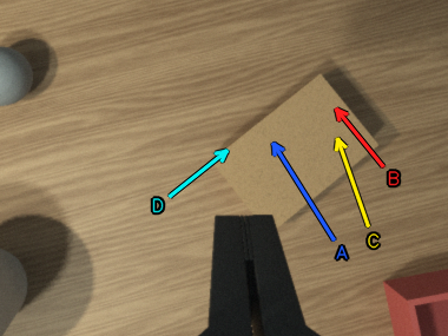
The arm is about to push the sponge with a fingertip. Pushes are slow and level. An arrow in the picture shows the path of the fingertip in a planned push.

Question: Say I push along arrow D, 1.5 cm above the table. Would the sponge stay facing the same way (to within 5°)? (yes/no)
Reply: no

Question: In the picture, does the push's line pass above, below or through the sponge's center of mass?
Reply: Above it

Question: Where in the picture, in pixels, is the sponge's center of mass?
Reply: (291, 152)

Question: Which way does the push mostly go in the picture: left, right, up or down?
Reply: right

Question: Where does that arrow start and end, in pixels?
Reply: From (170, 195) to (226, 151)
